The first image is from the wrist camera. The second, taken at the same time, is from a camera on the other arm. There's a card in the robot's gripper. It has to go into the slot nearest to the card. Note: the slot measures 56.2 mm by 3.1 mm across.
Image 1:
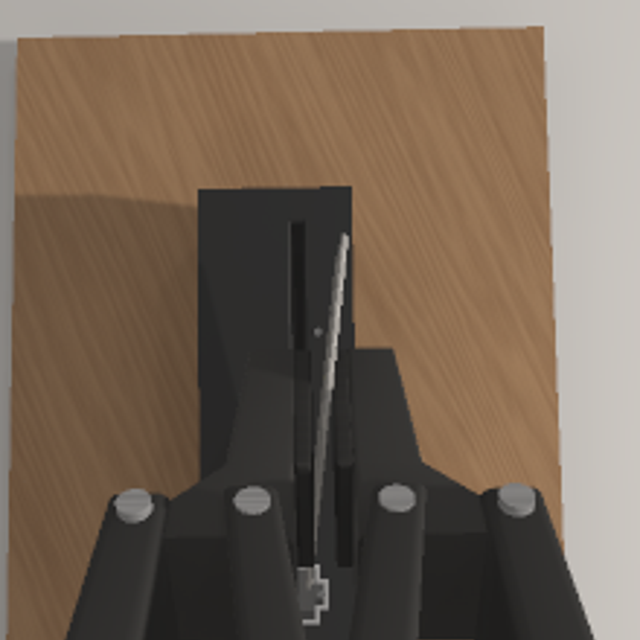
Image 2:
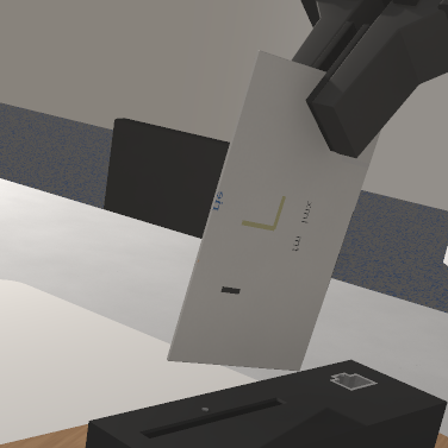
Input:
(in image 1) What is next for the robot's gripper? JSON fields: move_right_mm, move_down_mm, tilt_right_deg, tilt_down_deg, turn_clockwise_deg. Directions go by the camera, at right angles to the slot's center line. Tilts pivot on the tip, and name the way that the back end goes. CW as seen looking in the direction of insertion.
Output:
{"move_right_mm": -6.9, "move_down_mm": -12.1, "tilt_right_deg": 0, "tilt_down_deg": -10, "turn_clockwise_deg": -7}

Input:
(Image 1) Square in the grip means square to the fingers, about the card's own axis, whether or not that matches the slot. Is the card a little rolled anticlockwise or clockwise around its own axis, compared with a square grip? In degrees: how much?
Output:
7 degrees clockwise
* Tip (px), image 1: (325, 375)
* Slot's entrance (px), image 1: (297, 332)
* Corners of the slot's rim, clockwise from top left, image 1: (290, 222), (302, 222), (305, 444), (292, 444)
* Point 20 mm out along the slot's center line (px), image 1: (295, 319)
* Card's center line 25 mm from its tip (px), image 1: (325, 383)
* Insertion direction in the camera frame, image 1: [0.02, 0.10, 0.99]
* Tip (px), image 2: (236, 366)
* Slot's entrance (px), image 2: (217, 416)
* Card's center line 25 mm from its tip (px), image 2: (261, 286)
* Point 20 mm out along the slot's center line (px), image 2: (229, 353)
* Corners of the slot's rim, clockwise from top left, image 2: (142, 432), (277, 398), (284, 402), (149, 437)
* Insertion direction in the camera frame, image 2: [-0.11, 0.90, 0.42]
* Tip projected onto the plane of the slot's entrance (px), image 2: (229, 400)
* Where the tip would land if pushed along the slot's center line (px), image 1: (325, 380)
